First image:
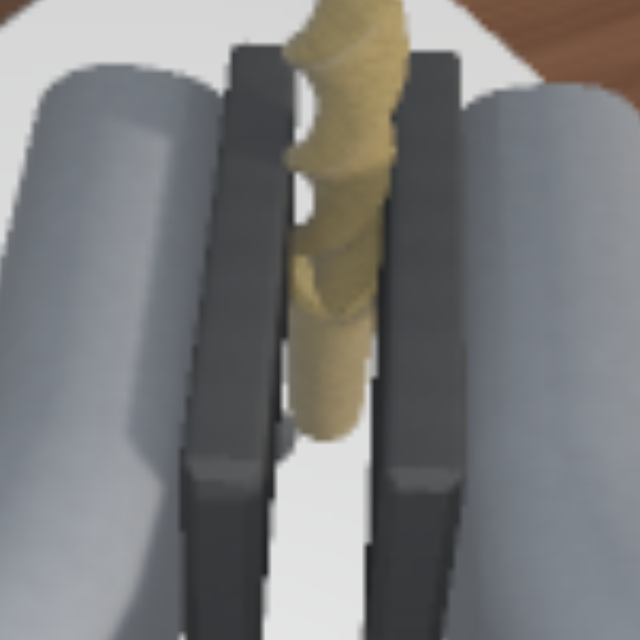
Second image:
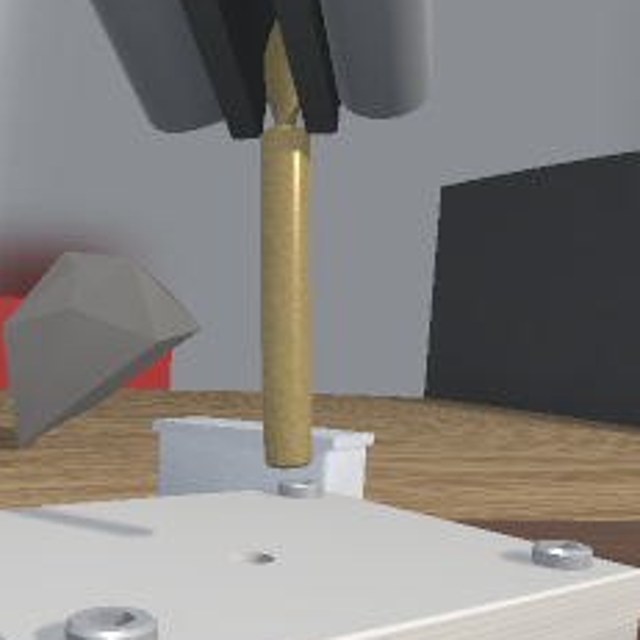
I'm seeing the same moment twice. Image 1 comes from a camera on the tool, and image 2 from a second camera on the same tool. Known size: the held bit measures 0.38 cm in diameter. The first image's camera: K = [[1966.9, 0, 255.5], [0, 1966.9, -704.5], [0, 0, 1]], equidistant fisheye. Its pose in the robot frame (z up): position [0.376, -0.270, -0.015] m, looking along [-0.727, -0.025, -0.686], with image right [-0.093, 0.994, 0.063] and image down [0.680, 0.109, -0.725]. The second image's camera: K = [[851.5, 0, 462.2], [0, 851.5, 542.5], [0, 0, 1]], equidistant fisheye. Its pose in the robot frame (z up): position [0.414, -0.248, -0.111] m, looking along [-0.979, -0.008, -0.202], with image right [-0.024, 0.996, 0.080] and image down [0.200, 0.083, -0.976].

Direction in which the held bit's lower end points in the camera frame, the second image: [0.00, 0.97, 0.24]
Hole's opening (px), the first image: (259,435)
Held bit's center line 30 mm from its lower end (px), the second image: (286,88)
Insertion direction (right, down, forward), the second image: [-0.08, 0.98, 0.20]
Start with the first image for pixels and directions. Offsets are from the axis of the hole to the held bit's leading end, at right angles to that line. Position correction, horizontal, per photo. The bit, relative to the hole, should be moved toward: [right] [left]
Left
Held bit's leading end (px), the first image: (325,409)
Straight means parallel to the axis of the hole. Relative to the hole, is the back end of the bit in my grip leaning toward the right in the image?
No
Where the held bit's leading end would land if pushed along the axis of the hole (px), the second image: (284,561)
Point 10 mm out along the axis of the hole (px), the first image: (272,391)
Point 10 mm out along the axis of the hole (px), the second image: (254,434)
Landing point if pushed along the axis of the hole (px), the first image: (312,441)
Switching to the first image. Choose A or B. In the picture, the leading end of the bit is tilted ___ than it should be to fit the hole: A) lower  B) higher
B
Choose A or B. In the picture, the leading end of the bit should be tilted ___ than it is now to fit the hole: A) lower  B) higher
A
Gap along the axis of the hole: 7.7 mm
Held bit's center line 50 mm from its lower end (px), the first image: (344,54)
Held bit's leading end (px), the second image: (288,466)
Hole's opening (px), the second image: (249,558)
